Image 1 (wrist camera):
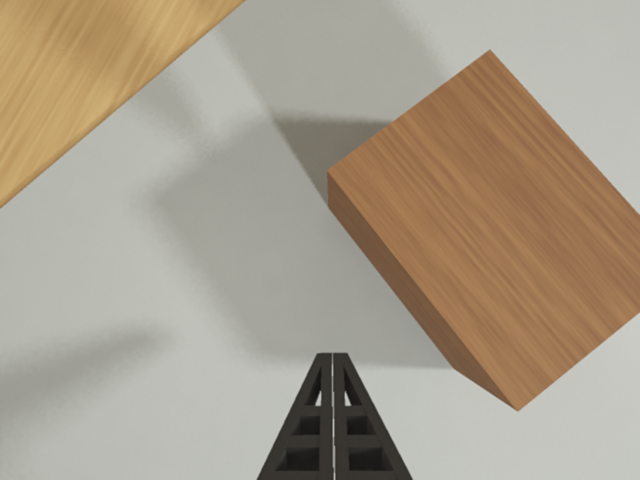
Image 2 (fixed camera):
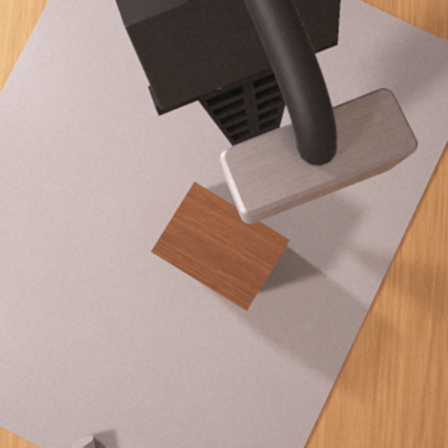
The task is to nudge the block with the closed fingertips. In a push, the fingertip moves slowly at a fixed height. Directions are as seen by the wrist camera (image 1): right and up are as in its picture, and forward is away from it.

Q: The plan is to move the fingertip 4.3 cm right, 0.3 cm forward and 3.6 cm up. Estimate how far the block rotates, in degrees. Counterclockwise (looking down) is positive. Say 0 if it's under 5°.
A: 0

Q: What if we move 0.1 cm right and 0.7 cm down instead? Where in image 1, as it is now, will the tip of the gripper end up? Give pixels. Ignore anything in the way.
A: [334, 386]

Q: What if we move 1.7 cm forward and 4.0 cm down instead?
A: [330, 466]

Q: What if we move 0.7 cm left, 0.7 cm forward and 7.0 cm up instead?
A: [309, 120]

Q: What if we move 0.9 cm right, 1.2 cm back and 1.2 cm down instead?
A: [371, 426]

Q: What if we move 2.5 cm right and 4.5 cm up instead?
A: [421, 203]

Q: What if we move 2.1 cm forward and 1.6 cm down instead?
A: [330, 388]

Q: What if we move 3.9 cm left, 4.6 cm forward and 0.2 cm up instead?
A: [231, 320]
